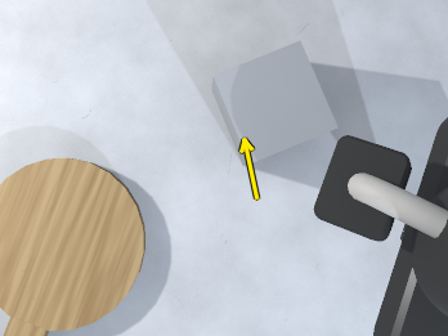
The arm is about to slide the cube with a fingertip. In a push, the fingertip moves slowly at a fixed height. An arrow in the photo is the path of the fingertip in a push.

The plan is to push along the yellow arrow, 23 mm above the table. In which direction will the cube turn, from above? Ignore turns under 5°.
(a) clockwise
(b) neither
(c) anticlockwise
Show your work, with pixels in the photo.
The push goes from [256, 197] to [244, 140].
In the photo, it goes mostly up.
The center of mass is at [269, 107].
The push's line passes left of the center of mass.
Pushing up, left of the center of mass, turns it clockwise.
Answer: a
